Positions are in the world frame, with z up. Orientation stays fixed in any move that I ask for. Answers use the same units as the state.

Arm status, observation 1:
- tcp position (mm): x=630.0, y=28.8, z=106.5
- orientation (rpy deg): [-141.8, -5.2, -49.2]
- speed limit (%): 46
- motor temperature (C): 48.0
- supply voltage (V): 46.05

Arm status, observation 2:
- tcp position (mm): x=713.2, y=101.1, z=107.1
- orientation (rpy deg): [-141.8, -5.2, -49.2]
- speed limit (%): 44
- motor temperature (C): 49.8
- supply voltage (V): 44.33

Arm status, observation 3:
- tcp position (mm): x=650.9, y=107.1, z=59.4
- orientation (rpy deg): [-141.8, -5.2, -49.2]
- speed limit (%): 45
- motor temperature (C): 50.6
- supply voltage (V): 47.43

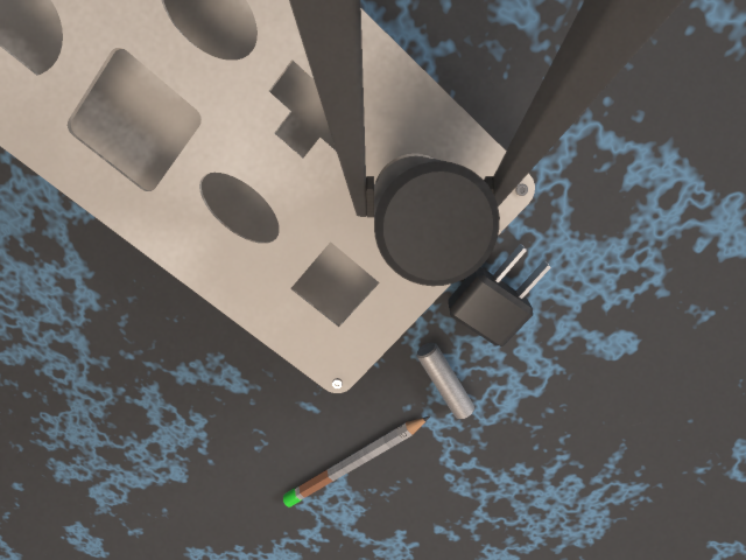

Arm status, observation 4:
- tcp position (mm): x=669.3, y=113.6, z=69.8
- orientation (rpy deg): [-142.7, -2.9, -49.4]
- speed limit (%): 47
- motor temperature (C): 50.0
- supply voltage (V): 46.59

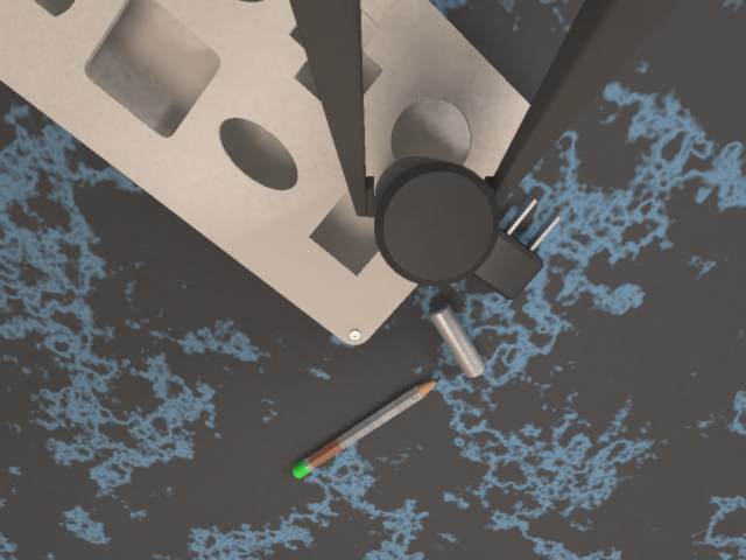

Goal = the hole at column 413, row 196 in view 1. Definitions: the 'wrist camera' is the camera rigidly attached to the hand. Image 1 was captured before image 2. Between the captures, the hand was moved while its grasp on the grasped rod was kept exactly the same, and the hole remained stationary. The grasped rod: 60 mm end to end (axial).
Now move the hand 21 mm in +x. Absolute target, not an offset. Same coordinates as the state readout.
x=690.3, y=113.6, z=69.8
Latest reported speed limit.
47%
